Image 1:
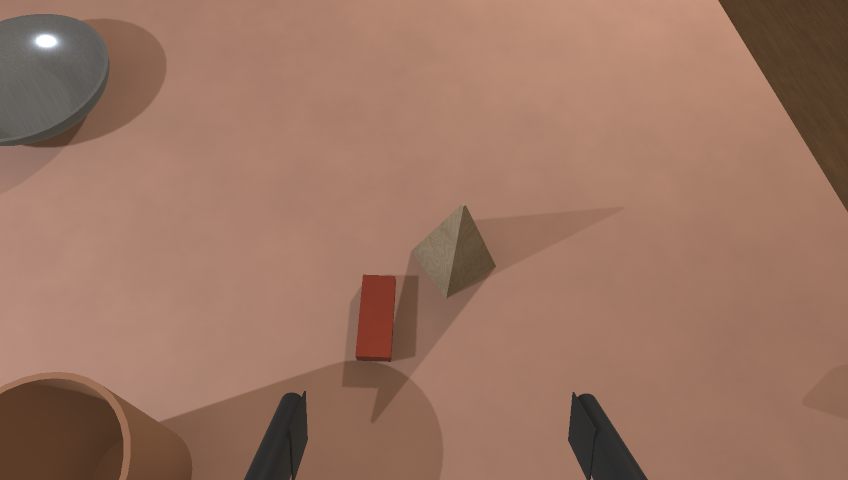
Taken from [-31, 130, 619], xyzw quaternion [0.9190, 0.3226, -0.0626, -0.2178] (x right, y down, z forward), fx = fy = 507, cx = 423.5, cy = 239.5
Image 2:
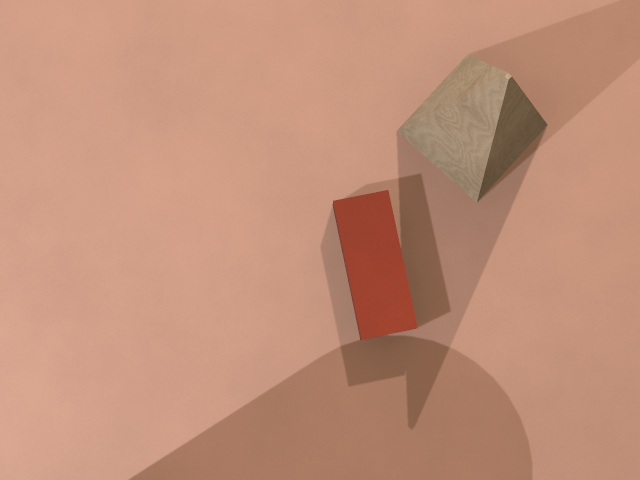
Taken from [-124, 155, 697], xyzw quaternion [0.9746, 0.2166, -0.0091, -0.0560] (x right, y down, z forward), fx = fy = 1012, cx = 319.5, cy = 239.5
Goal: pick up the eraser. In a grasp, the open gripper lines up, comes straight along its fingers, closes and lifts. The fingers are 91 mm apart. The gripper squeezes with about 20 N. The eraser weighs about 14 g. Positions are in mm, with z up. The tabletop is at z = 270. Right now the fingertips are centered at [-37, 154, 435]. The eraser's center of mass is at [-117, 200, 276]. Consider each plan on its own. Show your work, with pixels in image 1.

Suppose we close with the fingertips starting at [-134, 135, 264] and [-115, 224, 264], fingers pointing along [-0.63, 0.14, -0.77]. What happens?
Open fingertips: [297, 378] and [401, 299]
Their height above the table: -6 mm
Way in: a finger hits the table at [416, 313].
Answer: A finger hits the table on the way in.

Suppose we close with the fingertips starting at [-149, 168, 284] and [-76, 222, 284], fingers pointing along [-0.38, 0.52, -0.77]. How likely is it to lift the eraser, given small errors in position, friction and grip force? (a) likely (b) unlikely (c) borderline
Open fingertips: [310, 320] and [444, 326]
Their height above the table: 14 mm
Way in: clear.
The fingers overlap it by 7 mm from their tips.
Width at the pads: 22 mm
Once gripped, the pads press on it head-on.
Weight: about 14 g
Center of mass: [376, 317]
The pads can hold that.
Answer: a

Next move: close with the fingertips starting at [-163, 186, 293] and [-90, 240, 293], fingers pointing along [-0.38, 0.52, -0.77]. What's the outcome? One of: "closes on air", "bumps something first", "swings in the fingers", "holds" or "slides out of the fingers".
Open fingertips: [311, 283] and [444, 289]
Their height above the table: 23 mm
Way in: clear.
Between the pads: nothing. They close 6 mm short of it.
Answer: closes on air

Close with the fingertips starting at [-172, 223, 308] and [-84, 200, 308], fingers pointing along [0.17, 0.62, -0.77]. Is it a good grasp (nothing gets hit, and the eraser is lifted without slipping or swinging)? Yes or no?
Open fingertips: [336, 229] and [414, 333]
Their height above the table: 38 mm
Way in: clear.
Between the pads: nothing. They close 25 mm short of it.
Answer: No
